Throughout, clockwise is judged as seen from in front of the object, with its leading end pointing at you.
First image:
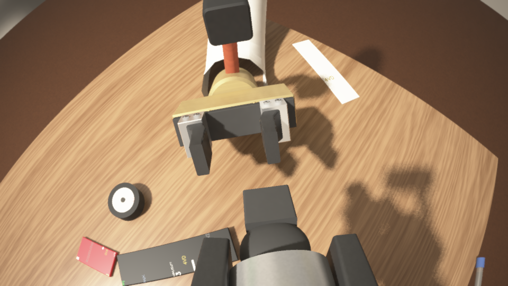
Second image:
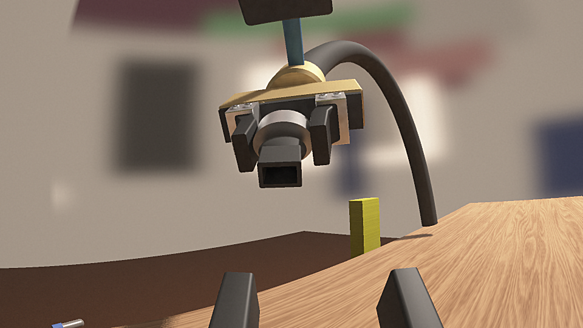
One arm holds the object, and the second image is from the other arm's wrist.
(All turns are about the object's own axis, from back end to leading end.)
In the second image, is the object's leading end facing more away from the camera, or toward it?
Toward
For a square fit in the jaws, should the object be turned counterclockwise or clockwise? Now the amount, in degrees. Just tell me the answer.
Counterclockwise, 6 degrees
